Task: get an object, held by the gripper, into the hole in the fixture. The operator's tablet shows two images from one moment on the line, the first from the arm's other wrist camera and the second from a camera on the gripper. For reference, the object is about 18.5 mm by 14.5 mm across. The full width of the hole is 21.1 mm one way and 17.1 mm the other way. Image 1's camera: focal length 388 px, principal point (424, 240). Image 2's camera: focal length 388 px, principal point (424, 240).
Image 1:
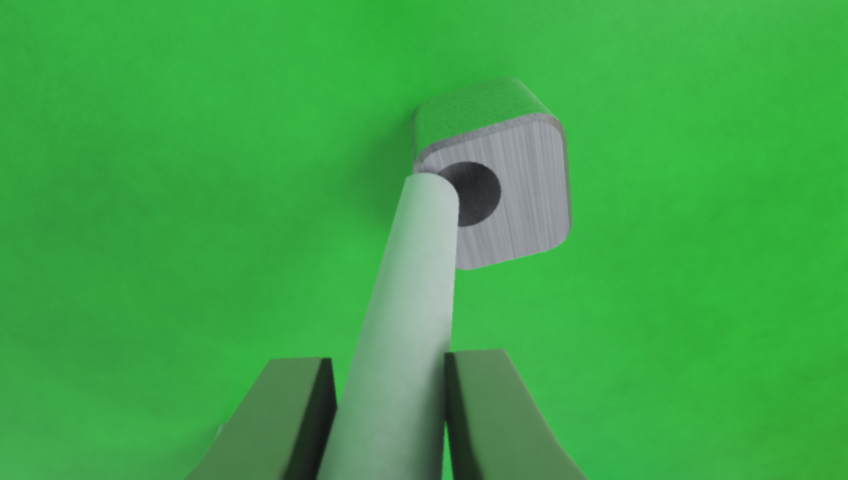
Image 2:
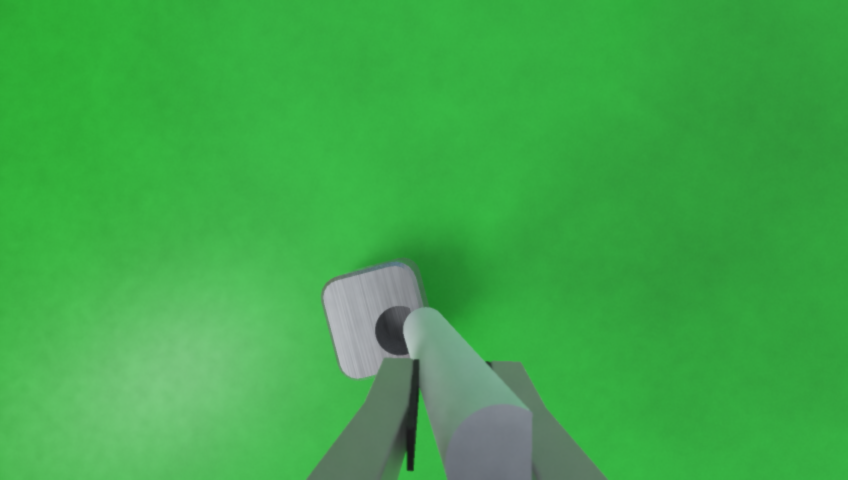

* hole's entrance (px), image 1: (464, 196)
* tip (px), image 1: (425, 202)
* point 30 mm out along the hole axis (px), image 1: (482, 263)
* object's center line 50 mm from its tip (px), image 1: (397, 349)
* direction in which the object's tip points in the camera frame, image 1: [0.10, -0.60, 0.79]
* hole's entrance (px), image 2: (399, 330)
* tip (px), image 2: (425, 329)
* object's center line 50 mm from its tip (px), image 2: (446, 366)
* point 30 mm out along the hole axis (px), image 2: (391, 351)
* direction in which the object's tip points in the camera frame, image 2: [-0.12, 0.01, 0.99]
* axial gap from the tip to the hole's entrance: 1 mm
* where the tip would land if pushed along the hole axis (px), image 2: (425, 328)
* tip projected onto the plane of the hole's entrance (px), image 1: (425, 200)

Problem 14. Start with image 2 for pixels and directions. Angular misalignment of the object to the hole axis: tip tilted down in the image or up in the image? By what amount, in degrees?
down, 1°

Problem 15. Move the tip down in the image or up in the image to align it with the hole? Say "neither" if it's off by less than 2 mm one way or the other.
neither

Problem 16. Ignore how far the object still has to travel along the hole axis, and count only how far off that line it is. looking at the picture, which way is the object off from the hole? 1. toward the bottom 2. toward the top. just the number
2

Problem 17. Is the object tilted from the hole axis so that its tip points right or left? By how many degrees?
left, 9°

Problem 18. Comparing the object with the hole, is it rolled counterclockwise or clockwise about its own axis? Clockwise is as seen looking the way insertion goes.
clockwise

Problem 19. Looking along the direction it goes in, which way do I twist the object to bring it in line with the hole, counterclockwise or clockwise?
Twist it 16° counterclockwise.

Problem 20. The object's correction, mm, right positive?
-11 mm

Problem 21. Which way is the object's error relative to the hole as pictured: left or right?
Right
